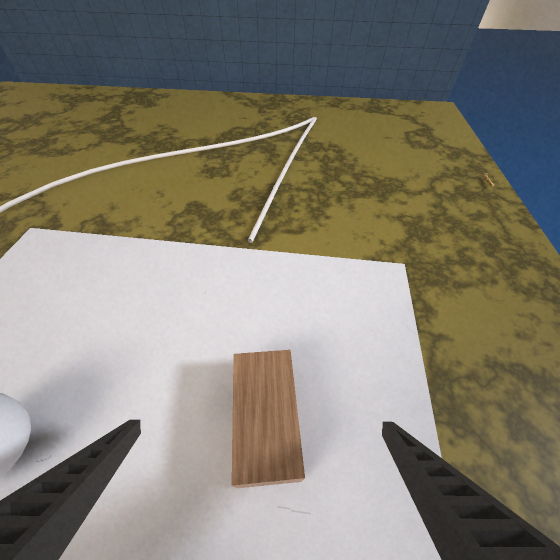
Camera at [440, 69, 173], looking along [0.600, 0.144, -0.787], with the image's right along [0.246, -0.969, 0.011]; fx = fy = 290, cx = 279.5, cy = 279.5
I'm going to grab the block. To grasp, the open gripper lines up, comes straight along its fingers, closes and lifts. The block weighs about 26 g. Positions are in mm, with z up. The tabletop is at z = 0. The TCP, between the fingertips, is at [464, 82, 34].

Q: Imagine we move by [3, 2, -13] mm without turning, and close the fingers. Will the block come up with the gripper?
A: Yes.

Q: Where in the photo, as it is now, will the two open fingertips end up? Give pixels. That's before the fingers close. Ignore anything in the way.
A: [150, 424] and [371, 425]

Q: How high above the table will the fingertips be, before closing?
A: 21 mm

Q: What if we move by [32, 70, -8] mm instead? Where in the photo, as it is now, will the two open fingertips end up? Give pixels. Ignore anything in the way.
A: [64, 334] and [252, 336]

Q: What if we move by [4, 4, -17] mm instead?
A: [151, 422] and [364, 424]

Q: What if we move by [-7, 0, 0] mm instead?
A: [131, 444] and [381, 445]

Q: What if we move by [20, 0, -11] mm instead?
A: [170, 389] and [377, 391]

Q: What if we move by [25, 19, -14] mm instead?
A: [143, 372] and [339, 374]

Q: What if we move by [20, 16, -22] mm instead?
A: [147, 388] and [341, 390]

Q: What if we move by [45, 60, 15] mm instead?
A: [71, 295] and [275, 297]
